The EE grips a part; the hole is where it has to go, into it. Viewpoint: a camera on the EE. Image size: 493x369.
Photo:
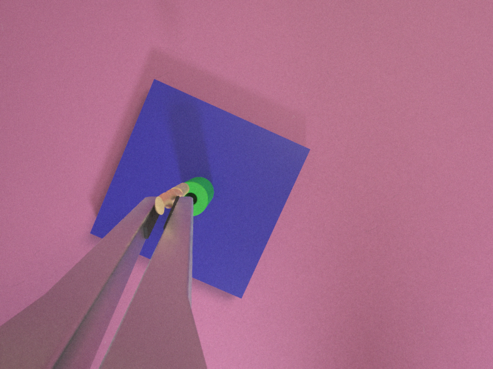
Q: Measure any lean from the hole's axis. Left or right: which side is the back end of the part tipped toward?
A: Right
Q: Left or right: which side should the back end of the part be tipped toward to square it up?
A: Left
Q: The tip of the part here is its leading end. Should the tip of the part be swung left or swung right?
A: It should be swung right.
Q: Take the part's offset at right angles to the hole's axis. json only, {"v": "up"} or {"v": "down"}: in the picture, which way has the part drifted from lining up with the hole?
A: {"v": "up"}
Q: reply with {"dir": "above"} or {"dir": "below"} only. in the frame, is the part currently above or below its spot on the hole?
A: {"dir": "above"}
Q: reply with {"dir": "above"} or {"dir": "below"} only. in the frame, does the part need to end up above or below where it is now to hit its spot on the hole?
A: {"dir": "below"}
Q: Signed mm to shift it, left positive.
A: -1.3 mm
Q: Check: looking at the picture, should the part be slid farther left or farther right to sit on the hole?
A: Farther right
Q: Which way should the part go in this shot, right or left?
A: It should go right.
